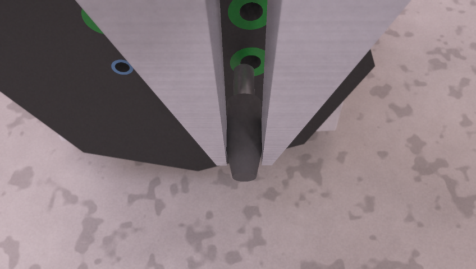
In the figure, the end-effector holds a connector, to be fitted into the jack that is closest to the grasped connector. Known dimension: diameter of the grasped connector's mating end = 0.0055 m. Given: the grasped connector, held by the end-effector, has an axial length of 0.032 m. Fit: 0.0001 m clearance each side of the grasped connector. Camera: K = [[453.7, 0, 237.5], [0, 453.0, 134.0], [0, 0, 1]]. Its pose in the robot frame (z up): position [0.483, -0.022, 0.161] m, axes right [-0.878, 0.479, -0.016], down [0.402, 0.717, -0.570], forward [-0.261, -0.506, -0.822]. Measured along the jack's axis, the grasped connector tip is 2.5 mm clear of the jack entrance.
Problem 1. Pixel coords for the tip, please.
x=243, y=67
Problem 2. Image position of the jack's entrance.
x=250, y=62
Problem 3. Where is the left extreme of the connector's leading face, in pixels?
x=236, y=68
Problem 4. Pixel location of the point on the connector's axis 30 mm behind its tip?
x=244, y=170
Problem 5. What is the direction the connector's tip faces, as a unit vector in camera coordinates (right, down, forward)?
[0.00, -0.89, 0.46]
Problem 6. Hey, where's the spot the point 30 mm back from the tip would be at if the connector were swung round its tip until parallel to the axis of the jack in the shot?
x=249, y=162
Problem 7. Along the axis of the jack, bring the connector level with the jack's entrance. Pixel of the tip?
x=243, y=61
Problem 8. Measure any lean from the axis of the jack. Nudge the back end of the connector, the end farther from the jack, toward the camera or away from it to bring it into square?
Toward the camera
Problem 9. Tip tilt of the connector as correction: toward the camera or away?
As correction, the tip should be tilted 7° away from the camera.
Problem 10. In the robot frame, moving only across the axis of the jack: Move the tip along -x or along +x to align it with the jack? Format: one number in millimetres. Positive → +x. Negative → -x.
-1.8
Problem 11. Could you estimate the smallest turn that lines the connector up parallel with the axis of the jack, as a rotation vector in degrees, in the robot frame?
[7, -3, 2]
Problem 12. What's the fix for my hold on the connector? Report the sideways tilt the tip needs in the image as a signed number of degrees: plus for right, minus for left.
-3°
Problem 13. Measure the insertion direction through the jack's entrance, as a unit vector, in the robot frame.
[-0.45, -0.89, 0.00]
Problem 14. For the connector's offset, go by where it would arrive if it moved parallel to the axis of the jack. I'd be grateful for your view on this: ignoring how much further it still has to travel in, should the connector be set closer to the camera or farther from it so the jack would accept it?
farther
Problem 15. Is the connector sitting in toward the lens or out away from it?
in
